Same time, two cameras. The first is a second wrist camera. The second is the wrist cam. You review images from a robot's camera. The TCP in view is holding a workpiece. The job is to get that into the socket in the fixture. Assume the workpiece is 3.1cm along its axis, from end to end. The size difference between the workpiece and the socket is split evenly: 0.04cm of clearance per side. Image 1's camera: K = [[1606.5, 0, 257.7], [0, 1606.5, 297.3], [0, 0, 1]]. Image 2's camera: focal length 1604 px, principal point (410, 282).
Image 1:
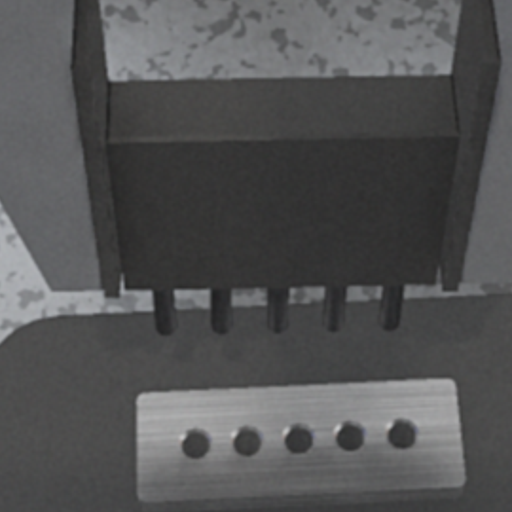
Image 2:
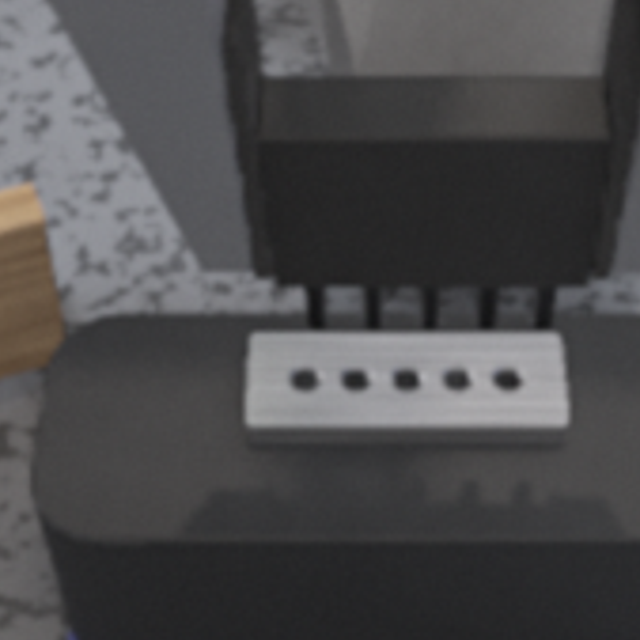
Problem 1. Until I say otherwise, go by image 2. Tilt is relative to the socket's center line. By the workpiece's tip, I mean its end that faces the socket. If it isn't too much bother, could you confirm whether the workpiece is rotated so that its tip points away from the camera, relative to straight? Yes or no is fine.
Yes

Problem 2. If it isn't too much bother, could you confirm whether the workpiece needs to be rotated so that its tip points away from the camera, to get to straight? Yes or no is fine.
No

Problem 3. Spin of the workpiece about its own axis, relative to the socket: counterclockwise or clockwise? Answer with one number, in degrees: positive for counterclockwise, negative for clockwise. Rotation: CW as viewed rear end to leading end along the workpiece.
-1

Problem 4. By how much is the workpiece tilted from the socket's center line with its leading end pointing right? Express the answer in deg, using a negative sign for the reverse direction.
+1

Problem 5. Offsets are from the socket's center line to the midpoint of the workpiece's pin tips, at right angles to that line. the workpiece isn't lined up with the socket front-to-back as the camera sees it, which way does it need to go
back, away from the camera
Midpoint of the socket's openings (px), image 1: (298, 439)
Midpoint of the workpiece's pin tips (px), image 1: (277, 324)
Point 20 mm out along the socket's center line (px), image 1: (298, 353)
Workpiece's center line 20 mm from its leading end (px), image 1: (280, 192)
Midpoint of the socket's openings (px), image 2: (406, 378)
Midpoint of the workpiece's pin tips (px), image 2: (429, 322)
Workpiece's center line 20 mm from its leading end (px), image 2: (432, 191)
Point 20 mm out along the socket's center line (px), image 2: (412, 248)
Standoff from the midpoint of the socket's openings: 15.6 mm
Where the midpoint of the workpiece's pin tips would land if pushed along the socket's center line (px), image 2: (424, 419)
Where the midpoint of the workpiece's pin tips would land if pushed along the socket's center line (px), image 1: (279, 393)

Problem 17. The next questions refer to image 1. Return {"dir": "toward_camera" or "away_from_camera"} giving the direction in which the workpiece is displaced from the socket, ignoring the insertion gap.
{"dir": "away_from_camera"}
